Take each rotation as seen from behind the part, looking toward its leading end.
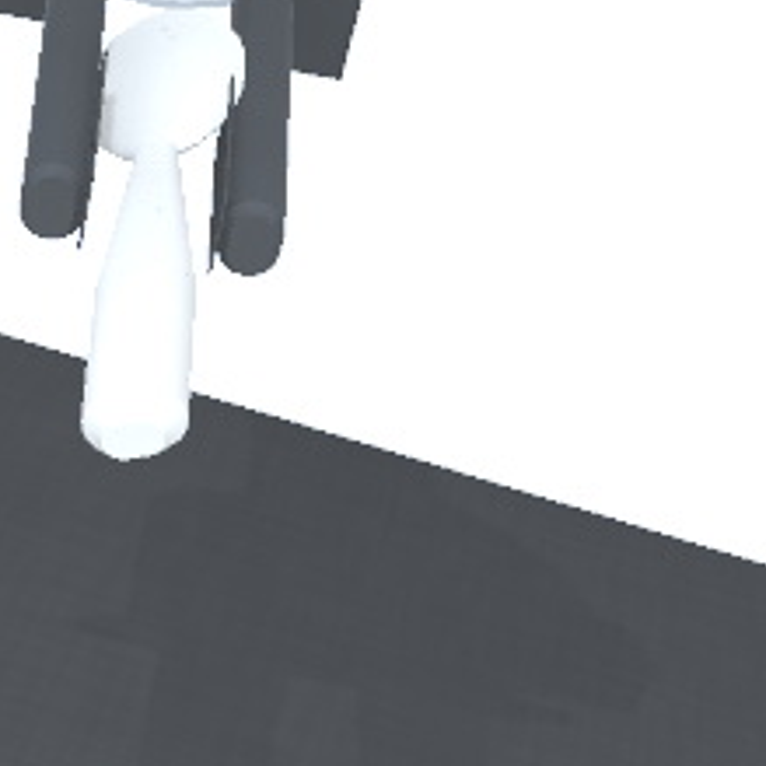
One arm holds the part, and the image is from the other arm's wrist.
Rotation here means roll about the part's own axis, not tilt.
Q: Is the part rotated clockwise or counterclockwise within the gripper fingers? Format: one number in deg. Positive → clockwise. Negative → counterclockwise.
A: 22
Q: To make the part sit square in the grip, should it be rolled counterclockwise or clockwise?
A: counterclockwise
